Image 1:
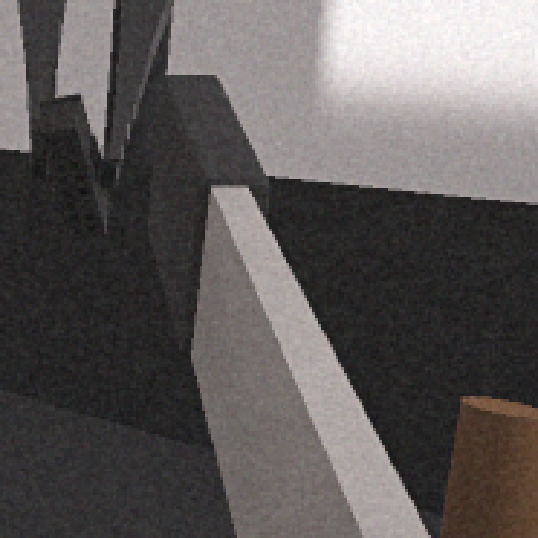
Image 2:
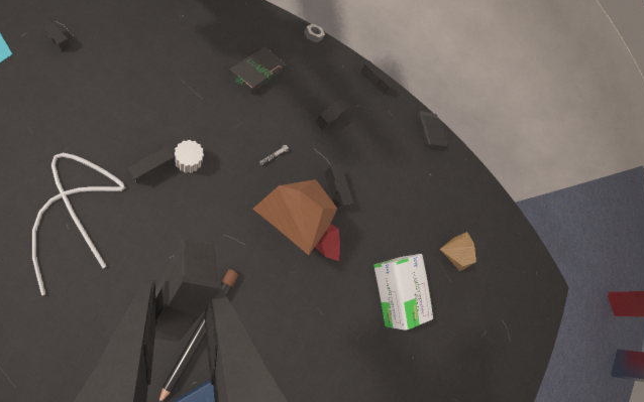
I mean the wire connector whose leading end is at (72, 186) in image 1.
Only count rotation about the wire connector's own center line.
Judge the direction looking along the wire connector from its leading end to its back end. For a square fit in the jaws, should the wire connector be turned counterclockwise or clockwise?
Clockwise
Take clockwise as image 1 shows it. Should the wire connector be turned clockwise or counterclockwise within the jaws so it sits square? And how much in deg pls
18 degrees clockwise
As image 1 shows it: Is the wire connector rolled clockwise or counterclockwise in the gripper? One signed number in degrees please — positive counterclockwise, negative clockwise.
18
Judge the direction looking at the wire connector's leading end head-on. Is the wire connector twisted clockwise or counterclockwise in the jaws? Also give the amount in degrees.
18 degrees counterclockwise
